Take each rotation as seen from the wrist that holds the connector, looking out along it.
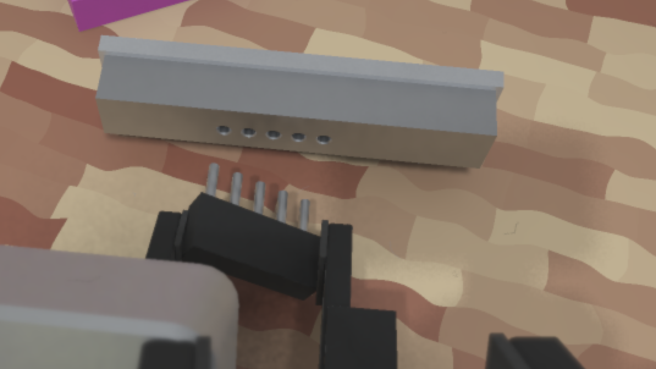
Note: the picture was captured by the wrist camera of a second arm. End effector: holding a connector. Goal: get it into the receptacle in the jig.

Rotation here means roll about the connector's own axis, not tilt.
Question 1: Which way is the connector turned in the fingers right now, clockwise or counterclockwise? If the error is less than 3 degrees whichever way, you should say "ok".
Clockwise
